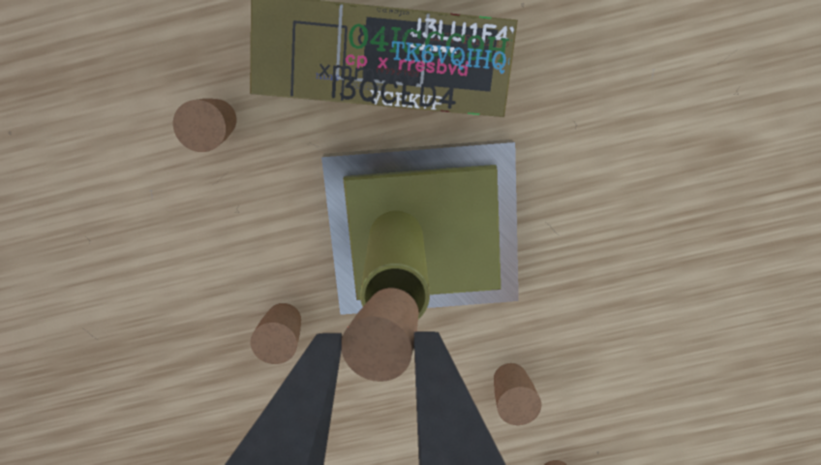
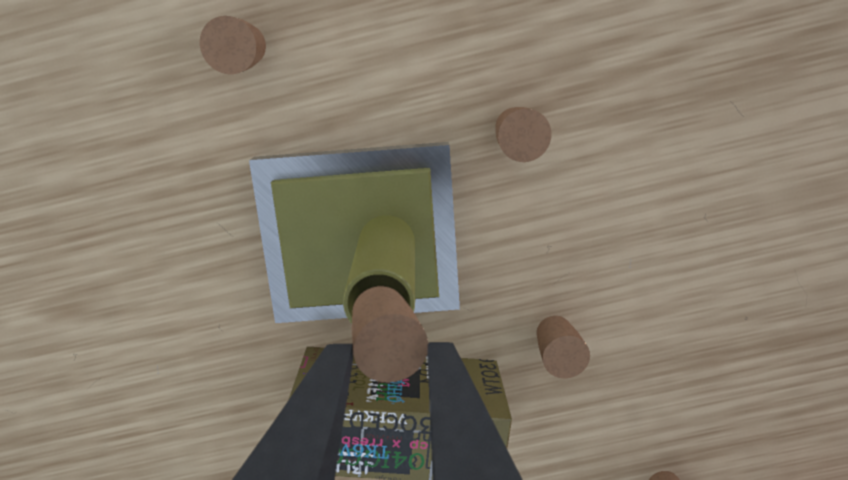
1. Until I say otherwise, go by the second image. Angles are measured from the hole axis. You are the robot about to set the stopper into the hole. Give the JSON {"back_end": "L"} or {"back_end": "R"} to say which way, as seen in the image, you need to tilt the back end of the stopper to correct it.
{"back_end": "L"}
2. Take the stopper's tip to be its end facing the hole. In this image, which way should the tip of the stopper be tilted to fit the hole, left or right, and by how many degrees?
Right, 10.3 degrees
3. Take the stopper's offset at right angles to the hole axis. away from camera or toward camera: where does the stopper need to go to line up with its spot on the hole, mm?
away from camera, 1.3 mm
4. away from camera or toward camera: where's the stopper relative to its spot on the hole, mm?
toward camera, 1.3 mm
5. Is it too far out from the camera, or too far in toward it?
Too far in toward the camera, 1.3 mm.
